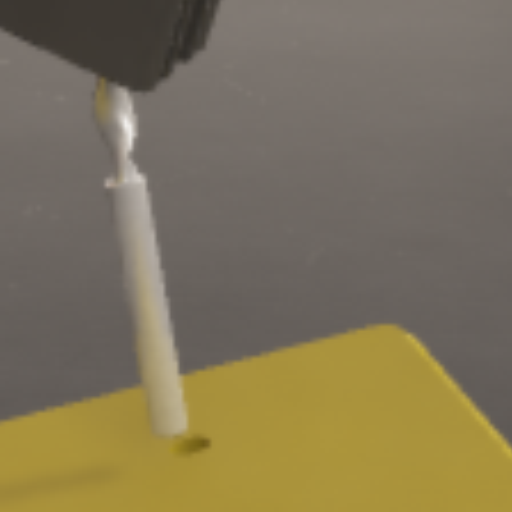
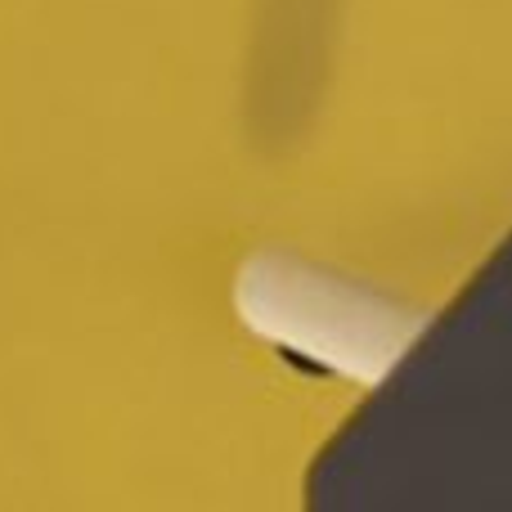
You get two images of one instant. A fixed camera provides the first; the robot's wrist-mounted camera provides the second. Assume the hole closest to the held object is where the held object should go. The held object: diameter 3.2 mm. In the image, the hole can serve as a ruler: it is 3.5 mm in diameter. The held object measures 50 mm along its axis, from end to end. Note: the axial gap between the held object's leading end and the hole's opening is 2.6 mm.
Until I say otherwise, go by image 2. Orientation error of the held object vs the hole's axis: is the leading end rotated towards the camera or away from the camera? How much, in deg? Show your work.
If it were straight, the held object would be seen about 19° from end-on
It's seen about 18° from end-on
Its rear end leans 19 - 18 = 1° towards the camera, so its leading end points away from the camera
Final answer: 1 deg away

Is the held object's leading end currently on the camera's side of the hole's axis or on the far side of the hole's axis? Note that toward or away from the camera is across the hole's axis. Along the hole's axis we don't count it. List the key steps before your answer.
Image 2: leading end at (276, 288), hole at (321, 325)
Image 1: leading end at (170, 432), hole at (189, 446)
Let g be the gap along the axis, d the offset away from image 2's camera, and s the offset downward in image 2
s ≈ -0.8 mm
In image 2 it looks -1.8 mm out along the axis: 0.33 g + 0.94 d + 0.01 s = -1.8
In image 1 it looks 1.5 mm out along the axis: 0.93 g + 0.37 d - 0.08 s = 1.5
Solving: g = 2.7 mm, d = -2.8 mm
Final answer: Camera's side
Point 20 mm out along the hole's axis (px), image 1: (142, 222)
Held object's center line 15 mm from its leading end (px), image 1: (140, 263)
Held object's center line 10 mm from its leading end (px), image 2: (364, 327)
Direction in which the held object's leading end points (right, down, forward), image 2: [-0.26, -0.01, 0.97]
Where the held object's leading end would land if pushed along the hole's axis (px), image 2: (253, 281)
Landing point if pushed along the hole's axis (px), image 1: (176, 461)

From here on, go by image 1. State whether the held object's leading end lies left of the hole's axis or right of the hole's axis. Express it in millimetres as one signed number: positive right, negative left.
-1.4
